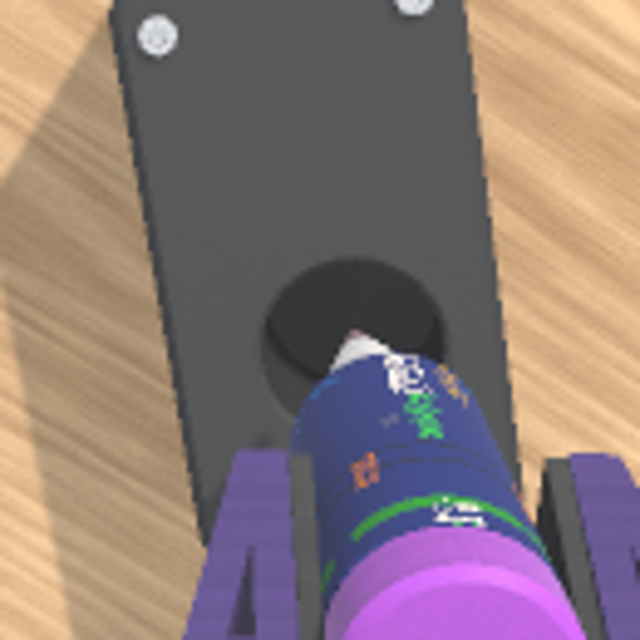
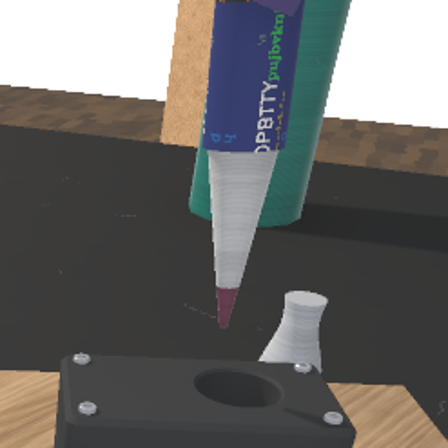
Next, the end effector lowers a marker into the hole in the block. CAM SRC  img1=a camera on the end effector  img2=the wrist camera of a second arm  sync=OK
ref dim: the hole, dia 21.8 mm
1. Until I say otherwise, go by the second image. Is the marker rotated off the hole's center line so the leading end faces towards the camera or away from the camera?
Towards

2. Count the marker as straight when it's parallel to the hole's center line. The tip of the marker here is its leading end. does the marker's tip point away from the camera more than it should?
no

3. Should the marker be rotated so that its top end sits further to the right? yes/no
yes

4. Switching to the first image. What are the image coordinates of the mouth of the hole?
[352, 352]

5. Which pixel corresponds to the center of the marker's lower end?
[355, 338]

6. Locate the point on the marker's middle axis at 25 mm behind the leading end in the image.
[372, 397]

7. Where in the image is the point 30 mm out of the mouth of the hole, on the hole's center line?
[351, 438]

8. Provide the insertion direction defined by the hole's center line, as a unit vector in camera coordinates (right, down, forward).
[0.08, -0.38, 0.92]

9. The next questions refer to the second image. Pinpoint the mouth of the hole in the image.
[238, 386]

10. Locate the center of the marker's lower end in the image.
[223, 327]

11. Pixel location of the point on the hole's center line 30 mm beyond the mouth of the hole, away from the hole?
[261, 276]

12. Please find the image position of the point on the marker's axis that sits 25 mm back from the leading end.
[234, 227]

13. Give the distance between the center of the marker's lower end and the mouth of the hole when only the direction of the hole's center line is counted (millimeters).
15.9 mm

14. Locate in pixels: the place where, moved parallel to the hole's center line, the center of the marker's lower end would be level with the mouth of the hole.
[212, 383]

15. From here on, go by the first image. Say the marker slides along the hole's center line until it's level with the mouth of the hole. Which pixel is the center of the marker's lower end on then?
[355, 297]

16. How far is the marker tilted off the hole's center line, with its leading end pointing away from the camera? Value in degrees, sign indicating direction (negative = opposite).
4

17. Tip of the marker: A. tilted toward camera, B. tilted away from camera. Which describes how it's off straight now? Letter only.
B

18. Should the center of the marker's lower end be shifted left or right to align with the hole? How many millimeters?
Left, 0.3 mm
